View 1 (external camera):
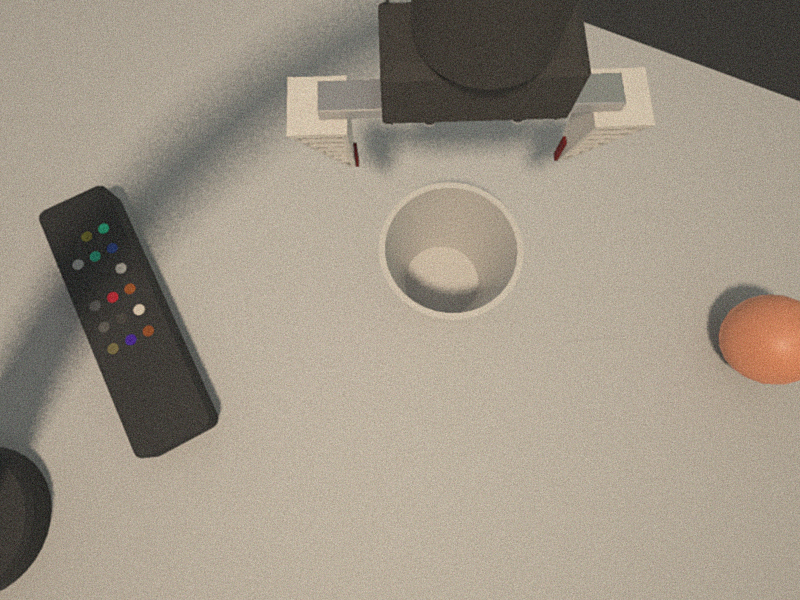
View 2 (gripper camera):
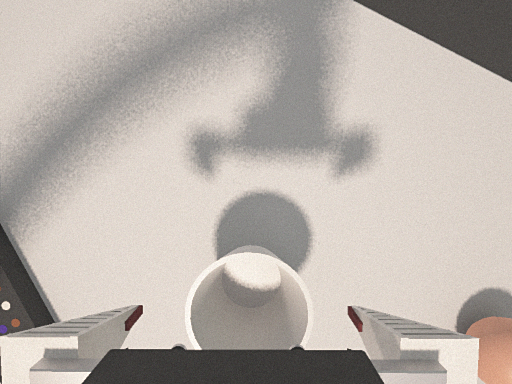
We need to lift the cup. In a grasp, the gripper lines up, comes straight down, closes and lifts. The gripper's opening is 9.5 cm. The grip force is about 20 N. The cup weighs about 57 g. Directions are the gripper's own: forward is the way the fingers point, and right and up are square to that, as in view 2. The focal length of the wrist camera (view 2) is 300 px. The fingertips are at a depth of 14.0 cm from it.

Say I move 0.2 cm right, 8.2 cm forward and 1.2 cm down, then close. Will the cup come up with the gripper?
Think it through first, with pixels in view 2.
Open fingertips: (188, 275) and (316, 276)
Their height above the table: 3.9 cm
Way in: clear.
The fingers overlap it by 3.2 cm from their tips.
Width at the pads: 7.7 cm
Once gripped, the pads press on it about 10° from head-on.
Weight: about 57 g
Center of mass: (250, 292), 1.6 cm horizontally from the middle of where it's gripped
The pads can hold that.
Answer: Yes

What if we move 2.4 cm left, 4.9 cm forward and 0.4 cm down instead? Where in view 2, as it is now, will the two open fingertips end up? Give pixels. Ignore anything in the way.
(135, 280) and (285, 281)

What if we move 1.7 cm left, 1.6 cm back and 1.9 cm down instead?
(88, 371) and (316, 372)

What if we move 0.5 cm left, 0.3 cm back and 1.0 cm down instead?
(130, 332) and (338, 333)
